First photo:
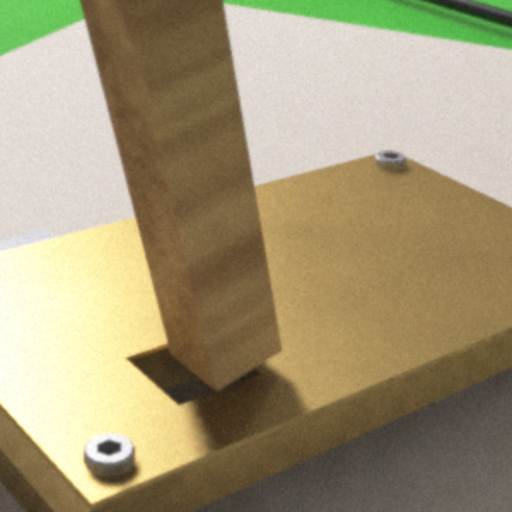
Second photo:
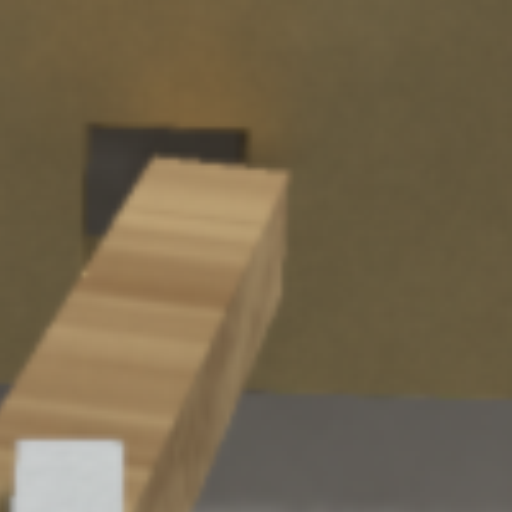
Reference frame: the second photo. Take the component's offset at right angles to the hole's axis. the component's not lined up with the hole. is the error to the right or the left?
to the right
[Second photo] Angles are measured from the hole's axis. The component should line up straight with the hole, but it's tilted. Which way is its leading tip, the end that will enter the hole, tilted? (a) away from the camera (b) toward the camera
a
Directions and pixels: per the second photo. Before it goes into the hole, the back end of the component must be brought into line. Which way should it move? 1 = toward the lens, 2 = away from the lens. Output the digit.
2
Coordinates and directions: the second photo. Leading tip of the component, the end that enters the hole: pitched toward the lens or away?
Away
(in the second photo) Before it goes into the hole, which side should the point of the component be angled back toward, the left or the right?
It should be angled back toward the left.
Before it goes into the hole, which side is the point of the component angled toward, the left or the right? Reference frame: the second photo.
It's angled toward the right.
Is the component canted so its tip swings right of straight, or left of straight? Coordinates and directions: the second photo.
Right
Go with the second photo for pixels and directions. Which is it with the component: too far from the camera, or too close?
Too far from the camera, 2 mm.
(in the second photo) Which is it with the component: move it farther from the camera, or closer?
Move it closer to the camera, 2 mm.
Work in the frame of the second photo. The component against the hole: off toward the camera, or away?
away
